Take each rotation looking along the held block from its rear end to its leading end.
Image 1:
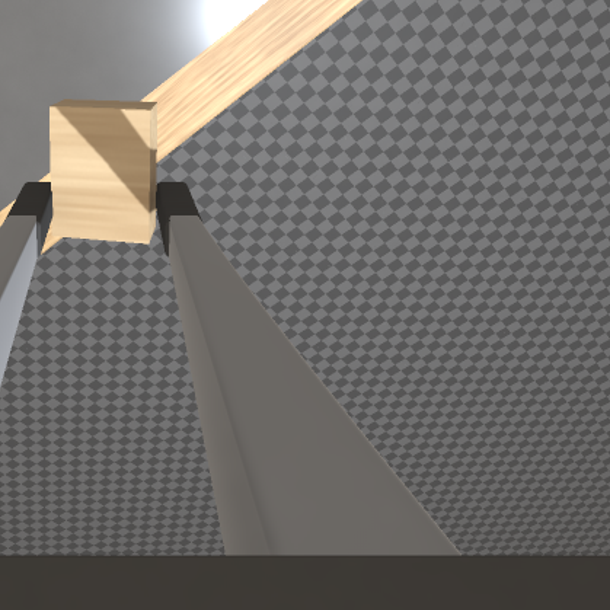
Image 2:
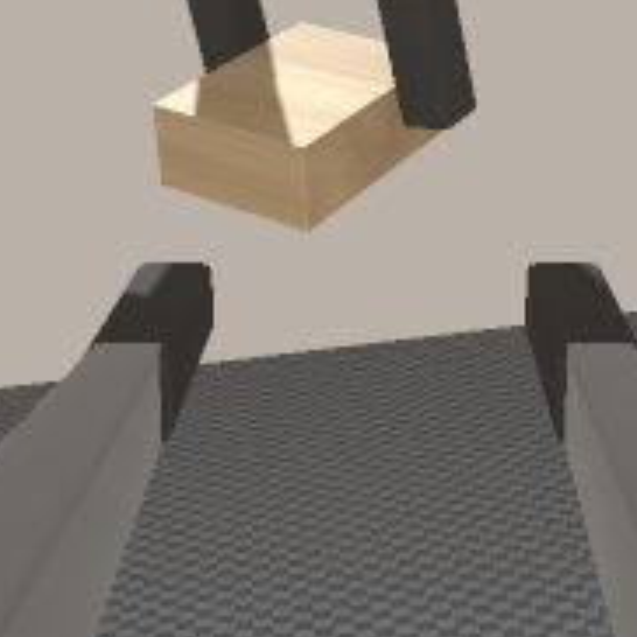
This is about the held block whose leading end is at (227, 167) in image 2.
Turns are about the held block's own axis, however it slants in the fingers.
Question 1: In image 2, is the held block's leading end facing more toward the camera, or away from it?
toward
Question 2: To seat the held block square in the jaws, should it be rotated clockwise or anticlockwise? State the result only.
clockwise
